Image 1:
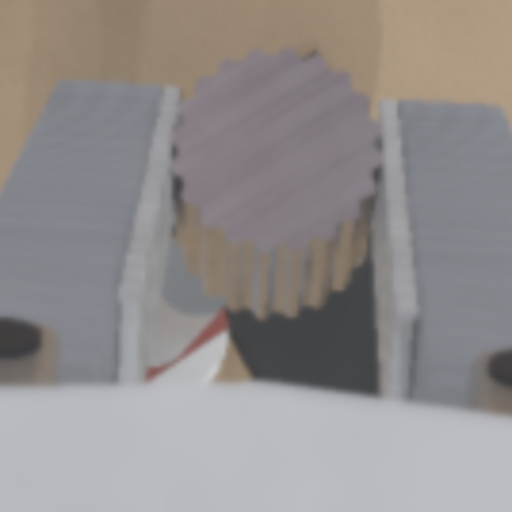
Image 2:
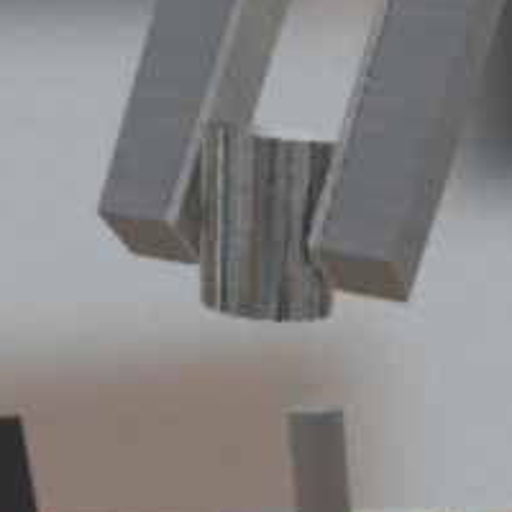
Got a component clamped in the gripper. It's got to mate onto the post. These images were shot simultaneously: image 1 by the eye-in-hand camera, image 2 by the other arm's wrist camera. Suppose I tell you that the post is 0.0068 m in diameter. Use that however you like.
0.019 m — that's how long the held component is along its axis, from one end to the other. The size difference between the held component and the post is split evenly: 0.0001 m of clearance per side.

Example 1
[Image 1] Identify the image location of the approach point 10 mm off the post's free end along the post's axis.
(215, 249)

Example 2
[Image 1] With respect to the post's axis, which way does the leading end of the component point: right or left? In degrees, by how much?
10° right

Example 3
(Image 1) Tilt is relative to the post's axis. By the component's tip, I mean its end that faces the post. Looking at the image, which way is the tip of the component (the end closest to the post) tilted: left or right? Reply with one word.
right

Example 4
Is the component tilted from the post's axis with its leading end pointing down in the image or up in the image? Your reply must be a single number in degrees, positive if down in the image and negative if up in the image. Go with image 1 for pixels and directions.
4

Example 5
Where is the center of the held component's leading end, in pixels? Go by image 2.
(267, 306)

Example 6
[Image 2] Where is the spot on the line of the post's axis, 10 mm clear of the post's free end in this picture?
(307, 322)

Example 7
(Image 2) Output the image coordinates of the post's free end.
(314, 408)

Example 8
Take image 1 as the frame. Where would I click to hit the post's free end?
(196, 274)

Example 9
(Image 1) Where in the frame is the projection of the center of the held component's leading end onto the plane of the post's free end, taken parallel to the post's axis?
(245, 255)

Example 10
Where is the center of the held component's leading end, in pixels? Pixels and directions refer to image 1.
(272, 223)

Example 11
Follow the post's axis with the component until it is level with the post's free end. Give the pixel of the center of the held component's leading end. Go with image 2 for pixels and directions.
(277, 410)

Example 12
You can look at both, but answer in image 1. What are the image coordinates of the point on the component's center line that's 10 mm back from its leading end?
(274, 185)

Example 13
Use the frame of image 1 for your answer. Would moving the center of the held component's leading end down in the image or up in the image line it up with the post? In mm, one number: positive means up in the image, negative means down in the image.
-1.8

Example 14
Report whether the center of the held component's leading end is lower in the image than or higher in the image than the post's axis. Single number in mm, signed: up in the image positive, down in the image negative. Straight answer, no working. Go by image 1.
1.8

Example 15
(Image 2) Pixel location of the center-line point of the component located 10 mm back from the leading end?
(270, 216)

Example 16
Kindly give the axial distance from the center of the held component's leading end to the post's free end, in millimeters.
12.1
